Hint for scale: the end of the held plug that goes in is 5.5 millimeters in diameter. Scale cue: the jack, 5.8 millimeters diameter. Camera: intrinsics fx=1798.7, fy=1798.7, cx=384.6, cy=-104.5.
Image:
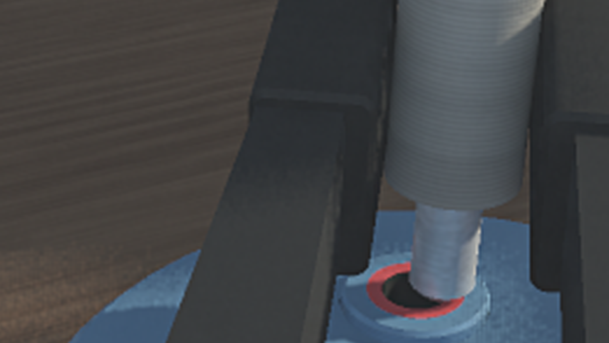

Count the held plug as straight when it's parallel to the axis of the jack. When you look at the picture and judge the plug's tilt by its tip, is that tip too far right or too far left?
The tip is too far left.

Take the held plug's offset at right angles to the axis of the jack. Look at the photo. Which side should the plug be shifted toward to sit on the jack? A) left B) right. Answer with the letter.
A
